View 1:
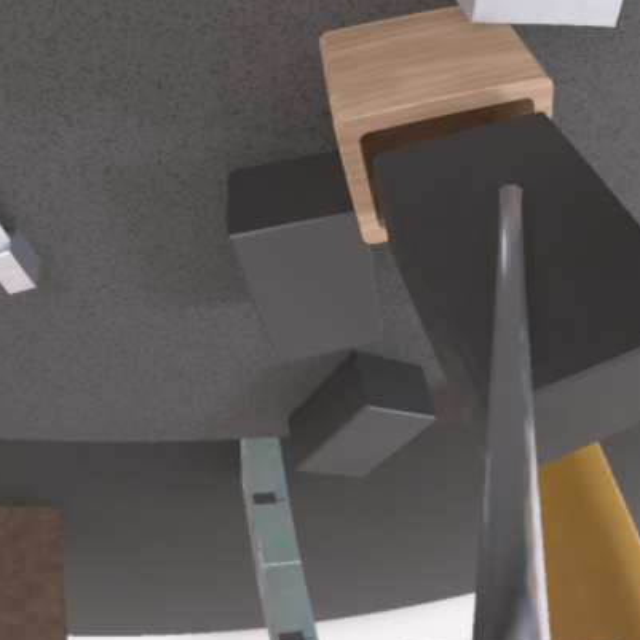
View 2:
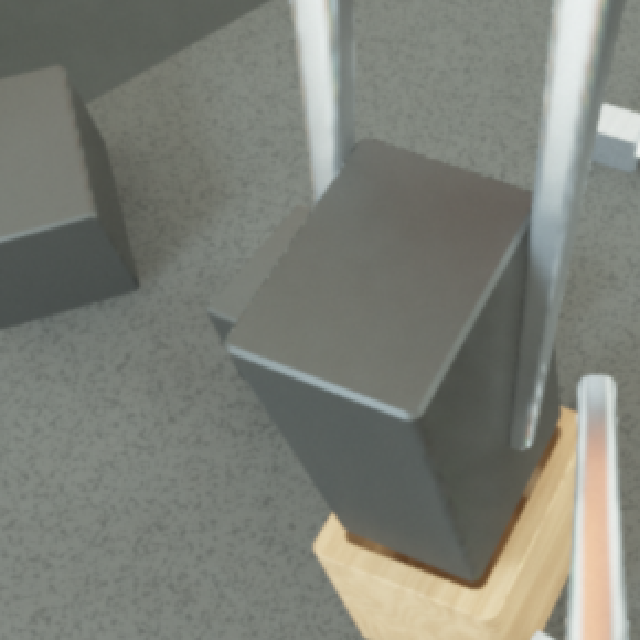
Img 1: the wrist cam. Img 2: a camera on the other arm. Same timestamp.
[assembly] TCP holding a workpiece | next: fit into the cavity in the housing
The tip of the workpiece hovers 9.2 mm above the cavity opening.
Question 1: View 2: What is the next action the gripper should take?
Tilt the workpiece's tail end 4.8° away from the viewer, pivoting on its leading end. Move the workpiece 2 mm away from the viewer. Then slide it straight in.
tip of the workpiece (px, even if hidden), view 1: (464, 181)
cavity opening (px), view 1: (452, 165)
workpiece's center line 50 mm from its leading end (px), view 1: (539, 307)
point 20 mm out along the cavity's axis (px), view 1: (471, 210)
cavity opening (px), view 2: (456, 482)
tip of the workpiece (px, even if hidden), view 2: (454, 468)
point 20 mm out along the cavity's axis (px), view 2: (445, 440)
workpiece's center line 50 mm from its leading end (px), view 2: (418, 360)
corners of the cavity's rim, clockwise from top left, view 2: (434, 382), (565, 427), (481, 594), (340, 540)
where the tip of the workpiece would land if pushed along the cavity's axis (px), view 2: (458, 487)
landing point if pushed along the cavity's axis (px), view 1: (455, 162)
